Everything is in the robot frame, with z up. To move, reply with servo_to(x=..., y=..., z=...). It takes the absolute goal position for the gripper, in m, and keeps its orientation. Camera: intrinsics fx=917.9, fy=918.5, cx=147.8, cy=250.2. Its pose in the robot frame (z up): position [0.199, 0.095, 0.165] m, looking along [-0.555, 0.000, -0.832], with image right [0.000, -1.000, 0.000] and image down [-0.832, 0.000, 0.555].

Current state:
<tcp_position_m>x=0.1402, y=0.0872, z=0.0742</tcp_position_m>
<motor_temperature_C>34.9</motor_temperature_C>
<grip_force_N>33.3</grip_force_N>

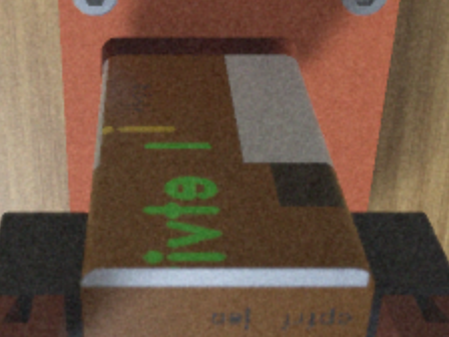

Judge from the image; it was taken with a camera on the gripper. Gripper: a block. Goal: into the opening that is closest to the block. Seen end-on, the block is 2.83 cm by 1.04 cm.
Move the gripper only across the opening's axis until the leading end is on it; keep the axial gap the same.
servo_to(x=0.1400, y=0.0872, z=0.0742)
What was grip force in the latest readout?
33.3 N
